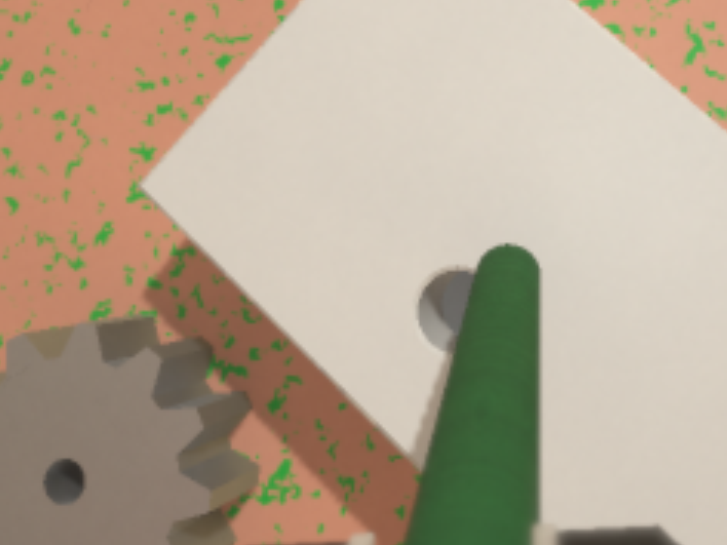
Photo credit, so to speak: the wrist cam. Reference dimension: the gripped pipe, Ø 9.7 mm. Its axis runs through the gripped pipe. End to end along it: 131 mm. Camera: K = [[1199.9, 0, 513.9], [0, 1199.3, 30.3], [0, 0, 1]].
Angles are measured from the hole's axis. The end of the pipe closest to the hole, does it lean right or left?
It leans left.

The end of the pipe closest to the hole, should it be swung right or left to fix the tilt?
It should be swung right.

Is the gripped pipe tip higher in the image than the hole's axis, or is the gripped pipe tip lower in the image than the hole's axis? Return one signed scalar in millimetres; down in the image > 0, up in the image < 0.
-5

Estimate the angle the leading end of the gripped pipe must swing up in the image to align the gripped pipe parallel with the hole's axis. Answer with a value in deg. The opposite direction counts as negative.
-10.0

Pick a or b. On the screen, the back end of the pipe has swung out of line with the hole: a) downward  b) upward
a
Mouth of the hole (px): (456, 312)
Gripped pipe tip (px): (508, 276)
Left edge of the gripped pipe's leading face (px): (475, 277)
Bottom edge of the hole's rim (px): (455, 354)
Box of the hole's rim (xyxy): [416, 270, 496, 354]
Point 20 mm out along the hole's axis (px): (425, 321)
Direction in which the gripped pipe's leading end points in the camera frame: [0.02, -0.01, 1.00]
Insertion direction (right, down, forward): [0.16, 0.16, 0.97]

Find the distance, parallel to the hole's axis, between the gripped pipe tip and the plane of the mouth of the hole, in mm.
Can't tell exactly from nearly end-on: about 2 to 22 mm. A look from the side would settle it.
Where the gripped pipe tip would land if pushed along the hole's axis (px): (513, 275)
